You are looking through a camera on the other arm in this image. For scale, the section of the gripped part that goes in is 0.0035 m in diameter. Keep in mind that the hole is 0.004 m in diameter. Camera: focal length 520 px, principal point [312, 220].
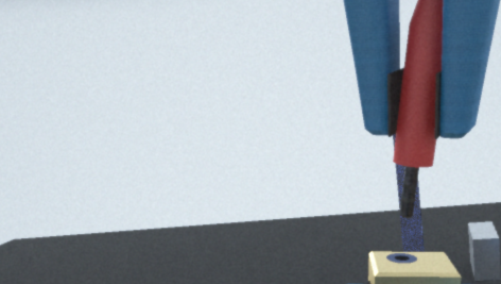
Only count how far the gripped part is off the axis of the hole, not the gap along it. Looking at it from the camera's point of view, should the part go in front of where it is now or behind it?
front
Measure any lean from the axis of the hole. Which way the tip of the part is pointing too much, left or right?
It points too much to the left.
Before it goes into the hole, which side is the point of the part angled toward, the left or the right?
It's angled toward the left.
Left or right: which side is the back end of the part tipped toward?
Right
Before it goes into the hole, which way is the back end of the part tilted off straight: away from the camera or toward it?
The back end is tilted 2° toward the camera.
